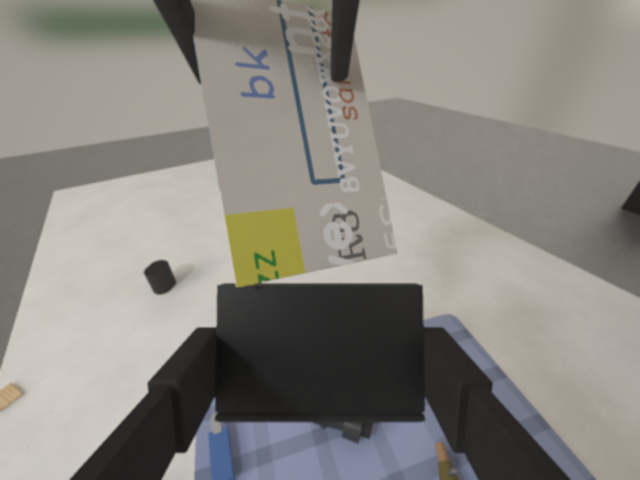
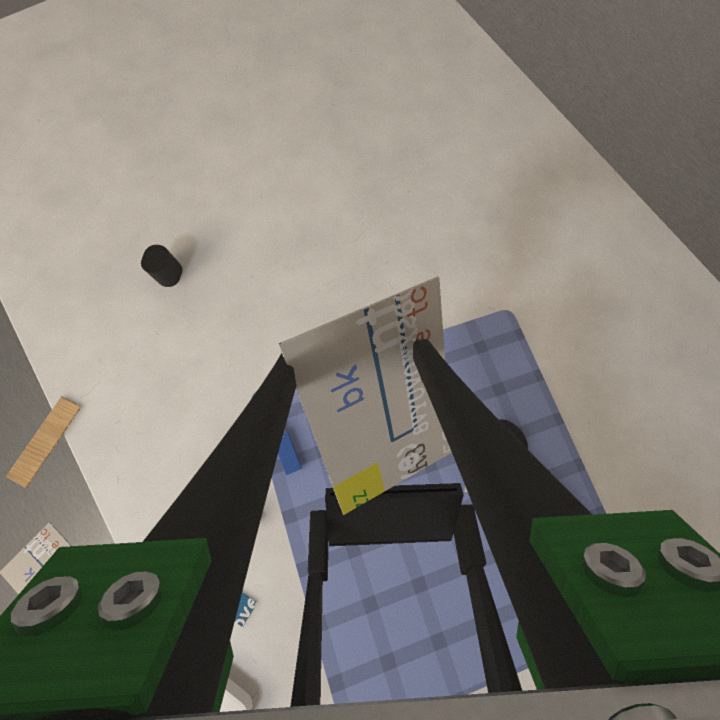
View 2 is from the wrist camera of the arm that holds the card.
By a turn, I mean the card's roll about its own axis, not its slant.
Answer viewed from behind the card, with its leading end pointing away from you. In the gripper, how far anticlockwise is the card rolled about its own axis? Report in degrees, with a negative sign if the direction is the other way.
24.7
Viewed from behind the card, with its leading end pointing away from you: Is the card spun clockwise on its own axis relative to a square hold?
No
